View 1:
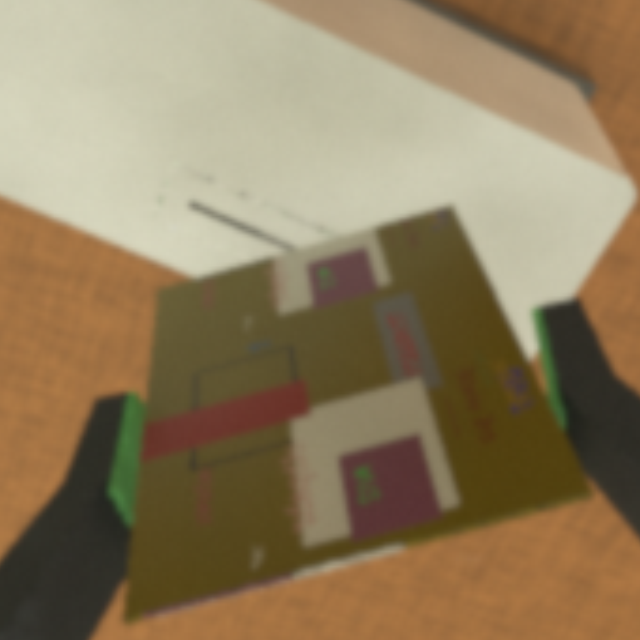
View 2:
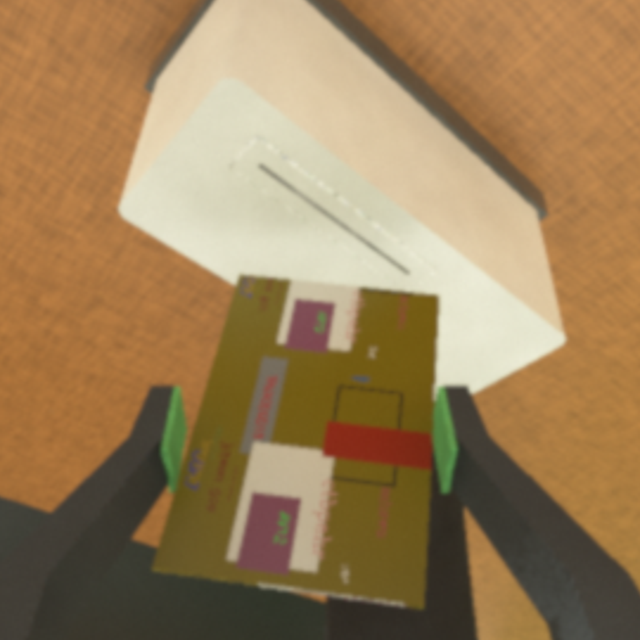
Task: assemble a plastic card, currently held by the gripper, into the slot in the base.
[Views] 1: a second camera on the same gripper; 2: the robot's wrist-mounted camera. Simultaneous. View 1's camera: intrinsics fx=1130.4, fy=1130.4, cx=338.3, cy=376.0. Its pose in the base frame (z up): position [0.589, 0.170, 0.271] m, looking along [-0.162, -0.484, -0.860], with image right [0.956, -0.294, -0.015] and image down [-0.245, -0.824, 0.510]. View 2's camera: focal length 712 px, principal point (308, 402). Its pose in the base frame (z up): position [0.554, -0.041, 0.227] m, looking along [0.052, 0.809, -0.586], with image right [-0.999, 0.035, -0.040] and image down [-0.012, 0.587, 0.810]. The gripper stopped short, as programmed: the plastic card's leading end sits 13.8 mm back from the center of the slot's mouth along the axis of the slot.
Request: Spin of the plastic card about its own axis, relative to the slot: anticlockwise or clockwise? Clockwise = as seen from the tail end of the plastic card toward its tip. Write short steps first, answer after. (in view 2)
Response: Across its tip, its midline runs from (244, 275) to (434, 295)
Matched to the slot, that would run from (264, 228) to (404, 335)
So it's rolled about 41° anticlockwise
Answer: anticlockwise
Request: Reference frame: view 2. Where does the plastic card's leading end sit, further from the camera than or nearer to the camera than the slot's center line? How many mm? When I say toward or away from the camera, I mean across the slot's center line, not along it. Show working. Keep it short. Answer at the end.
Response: View 2: tip at (338, 285), slot at (339, 223)
View 1: tip at (304, 248), slot at (322, 262)
Let g be the gap along the axis, d the offset away from view 2's camera, and s the offset to the right in view 2
s ≈ 0.0 mm
In view 2 it looks 16.0 mm out along the axis: 0.64 g + 0.77 d = 16.0
In view 1 it looks -2.1 mm out along the axis: 0.42 g - 0.85 d + 0.31 s = -2.1
Solving: g = 13.8 mm, d = 9.3 mm
Answer: 9.3 mm further
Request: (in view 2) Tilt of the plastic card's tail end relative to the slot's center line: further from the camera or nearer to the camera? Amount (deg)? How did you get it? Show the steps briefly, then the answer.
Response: Tip at (338, 285)
50 mm back along its center line: (311, 438)
If it were straight, that would be at (335, 442)
The difference has a component of 2.3 px nearer to the camera
At about 2.4 px/mm, that's 2.3 / 2.4 = 1.0 mm
Its tail end leans asin(1.0 / 50) = 1° that way, so its tip points further from the camera
Answer: 1 deg nearer
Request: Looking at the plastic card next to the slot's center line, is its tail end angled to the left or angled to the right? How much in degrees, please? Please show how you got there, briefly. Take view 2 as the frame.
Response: Tip at (338, 285)
50 mm back along its center line: (311, 438)
If it were straight, that would be at (335, 442)
The difference has a component of 23.5 px to the left
At about 4.42 px/mm, that's 23.5 / 4.42 = 5.3 mm
Its tail end leans asin(5.3 / 50) = 6° that way, so its tip points to the right
Answer: 6 deg left
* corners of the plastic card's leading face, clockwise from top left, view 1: (165, 286), (444, 205), (445, 210), (166, 290)
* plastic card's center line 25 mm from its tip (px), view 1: (315, 312)
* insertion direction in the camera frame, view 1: [0.01, -0.51, 0.86]
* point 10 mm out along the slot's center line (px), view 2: (339, 248)
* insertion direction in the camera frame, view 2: [0.04, -0.81, 0.59]
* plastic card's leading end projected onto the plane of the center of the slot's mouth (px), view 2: (339, 249)
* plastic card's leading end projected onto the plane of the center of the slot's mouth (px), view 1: (307, 218)
